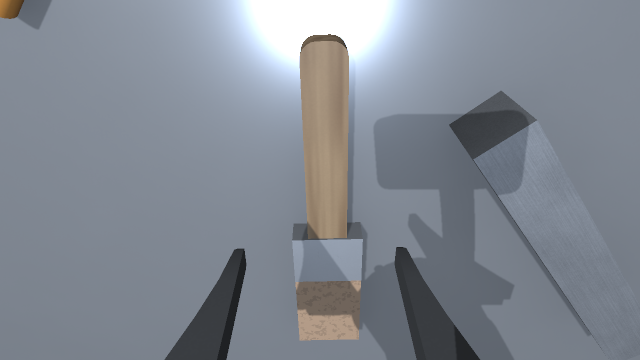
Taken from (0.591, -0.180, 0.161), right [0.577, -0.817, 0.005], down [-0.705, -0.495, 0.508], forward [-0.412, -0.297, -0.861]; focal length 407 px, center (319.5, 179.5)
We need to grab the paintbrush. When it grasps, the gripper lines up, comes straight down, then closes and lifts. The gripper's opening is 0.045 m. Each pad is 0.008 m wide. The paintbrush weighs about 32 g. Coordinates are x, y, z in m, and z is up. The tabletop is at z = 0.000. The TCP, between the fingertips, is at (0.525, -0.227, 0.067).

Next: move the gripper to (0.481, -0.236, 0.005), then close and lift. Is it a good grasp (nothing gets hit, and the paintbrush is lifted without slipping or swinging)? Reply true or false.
false

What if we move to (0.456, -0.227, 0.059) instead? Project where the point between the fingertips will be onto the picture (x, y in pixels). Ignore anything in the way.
(218, 352)

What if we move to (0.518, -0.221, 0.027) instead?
(296, 192)
